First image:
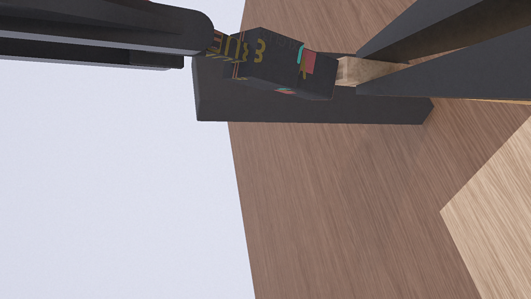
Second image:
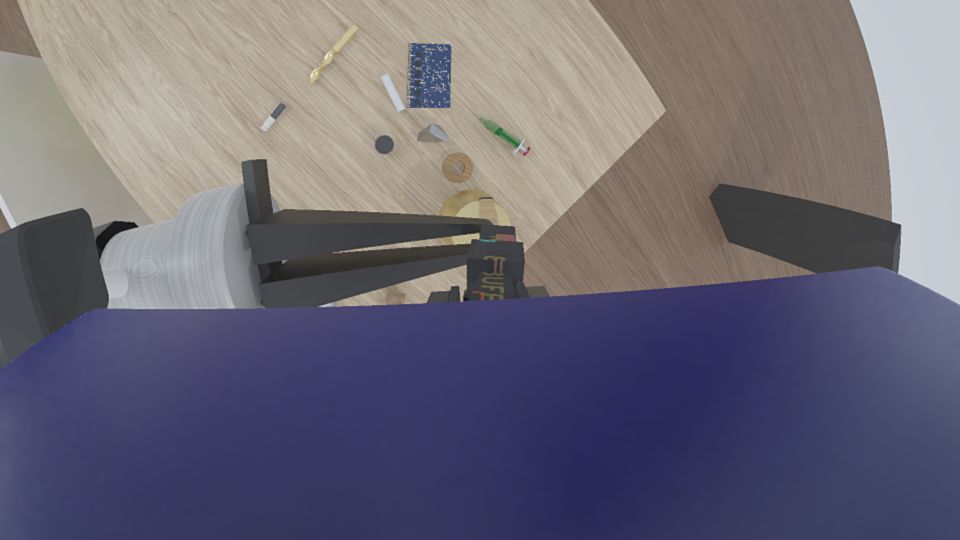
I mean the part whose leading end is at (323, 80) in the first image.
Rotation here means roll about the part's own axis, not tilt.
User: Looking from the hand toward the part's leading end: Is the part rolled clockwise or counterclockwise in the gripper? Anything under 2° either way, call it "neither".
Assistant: Clockwise
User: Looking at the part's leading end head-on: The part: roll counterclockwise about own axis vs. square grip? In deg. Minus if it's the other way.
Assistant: 5.0
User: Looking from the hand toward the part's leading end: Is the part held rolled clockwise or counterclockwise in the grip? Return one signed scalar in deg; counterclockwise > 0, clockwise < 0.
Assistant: -5.0
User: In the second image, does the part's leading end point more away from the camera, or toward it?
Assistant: Away
